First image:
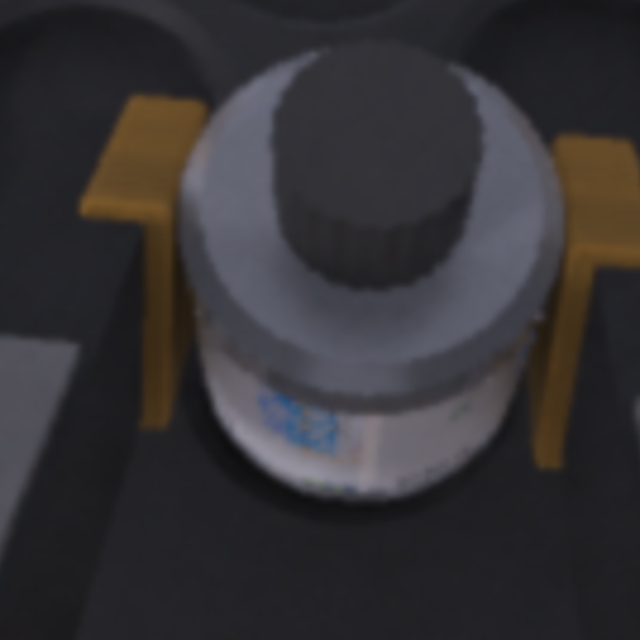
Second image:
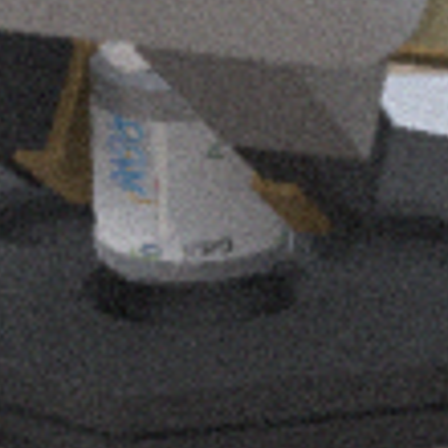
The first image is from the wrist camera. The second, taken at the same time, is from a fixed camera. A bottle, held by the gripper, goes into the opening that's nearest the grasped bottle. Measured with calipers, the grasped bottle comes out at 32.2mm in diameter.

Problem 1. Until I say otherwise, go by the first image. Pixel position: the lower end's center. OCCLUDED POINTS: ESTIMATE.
(360, 353)

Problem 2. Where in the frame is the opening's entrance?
(350, 352)

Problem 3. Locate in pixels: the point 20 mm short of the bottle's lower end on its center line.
(366, 277)

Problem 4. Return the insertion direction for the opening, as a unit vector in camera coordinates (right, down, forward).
[-0.02, 0.40, 0.92]

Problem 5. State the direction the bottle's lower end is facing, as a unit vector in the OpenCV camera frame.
[-0.01, 0.40, 0.92]

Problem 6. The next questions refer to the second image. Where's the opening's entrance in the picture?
(196, 283)

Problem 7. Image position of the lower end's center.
(196, 256)

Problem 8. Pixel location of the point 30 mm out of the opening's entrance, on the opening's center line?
(194, 116)

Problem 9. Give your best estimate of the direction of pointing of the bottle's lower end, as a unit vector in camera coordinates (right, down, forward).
[-0.06, 0.94, 0.32]

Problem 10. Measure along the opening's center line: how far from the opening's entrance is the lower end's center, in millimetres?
6.1 mm

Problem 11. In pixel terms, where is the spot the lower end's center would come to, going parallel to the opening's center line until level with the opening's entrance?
(197, 289)

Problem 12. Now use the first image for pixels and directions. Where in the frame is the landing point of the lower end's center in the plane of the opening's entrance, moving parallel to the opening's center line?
(358, 373)

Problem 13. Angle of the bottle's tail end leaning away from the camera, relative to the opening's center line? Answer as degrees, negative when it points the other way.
0

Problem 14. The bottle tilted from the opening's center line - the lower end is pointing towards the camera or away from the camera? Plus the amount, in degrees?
0°

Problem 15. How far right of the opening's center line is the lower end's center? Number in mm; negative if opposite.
+1.0

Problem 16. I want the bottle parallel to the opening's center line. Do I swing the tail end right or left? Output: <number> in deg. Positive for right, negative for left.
0

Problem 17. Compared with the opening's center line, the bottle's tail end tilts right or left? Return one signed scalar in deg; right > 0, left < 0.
0

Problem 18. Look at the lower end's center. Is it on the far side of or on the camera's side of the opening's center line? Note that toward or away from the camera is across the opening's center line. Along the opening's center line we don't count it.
Camera's side
